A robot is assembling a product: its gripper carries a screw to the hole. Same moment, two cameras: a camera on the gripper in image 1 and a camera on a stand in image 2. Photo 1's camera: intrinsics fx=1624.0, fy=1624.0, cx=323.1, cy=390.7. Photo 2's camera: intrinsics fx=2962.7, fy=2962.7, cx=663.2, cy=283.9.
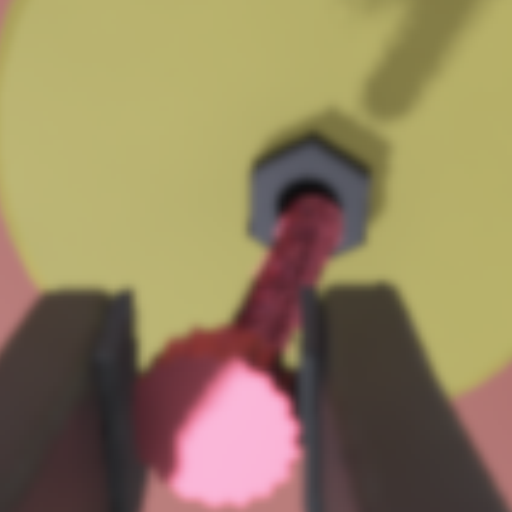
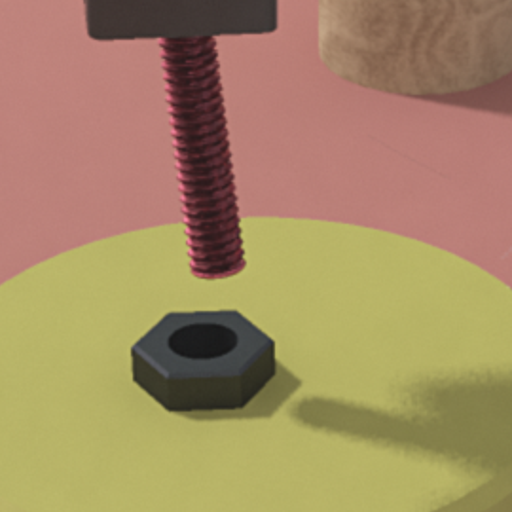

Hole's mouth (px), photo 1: (308, 209)
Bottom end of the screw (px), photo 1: (315, 222)
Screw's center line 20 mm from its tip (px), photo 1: (270, 311)
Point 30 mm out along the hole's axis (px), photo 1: (292, 319)
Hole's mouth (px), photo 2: (202, 341)
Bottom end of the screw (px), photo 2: (218, 269)
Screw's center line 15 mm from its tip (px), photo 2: (199, 133)
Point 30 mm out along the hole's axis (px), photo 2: (191, 88)
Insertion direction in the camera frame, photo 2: [-0.04, 0.86, 0.51]
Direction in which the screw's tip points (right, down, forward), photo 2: [0.07, 0.92, 0.38]
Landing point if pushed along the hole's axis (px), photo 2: (221, 345)
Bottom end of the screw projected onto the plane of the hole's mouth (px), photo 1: (319, 193)
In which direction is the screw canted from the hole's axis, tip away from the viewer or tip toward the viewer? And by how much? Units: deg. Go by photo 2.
9 degrees toward
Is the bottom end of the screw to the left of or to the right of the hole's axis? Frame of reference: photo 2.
Right
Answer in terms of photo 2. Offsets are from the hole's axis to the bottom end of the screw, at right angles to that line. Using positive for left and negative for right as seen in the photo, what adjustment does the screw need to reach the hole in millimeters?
+1.9 mm
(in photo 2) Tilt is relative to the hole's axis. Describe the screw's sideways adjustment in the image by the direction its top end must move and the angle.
Right, 5°
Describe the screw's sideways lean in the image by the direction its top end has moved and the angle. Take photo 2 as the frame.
Left, 5°
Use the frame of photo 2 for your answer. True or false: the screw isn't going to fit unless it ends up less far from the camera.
False
